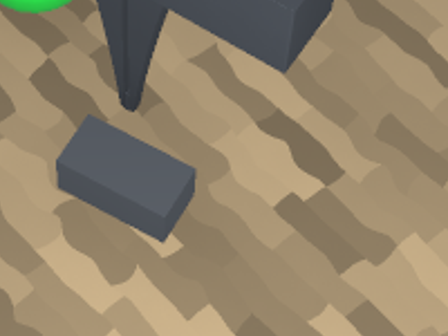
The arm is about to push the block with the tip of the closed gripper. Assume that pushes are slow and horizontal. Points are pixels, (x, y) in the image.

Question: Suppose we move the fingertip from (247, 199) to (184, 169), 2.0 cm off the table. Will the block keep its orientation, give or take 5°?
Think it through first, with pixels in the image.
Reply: In the image, it goes mostly left.
The center of mass is at (125, 178). Projected to the push's height, it's at (125, 169).
The push's line passes above the center of mass.
Pushing left, above the center of mass, turns it counterclockwise.
Answer: No
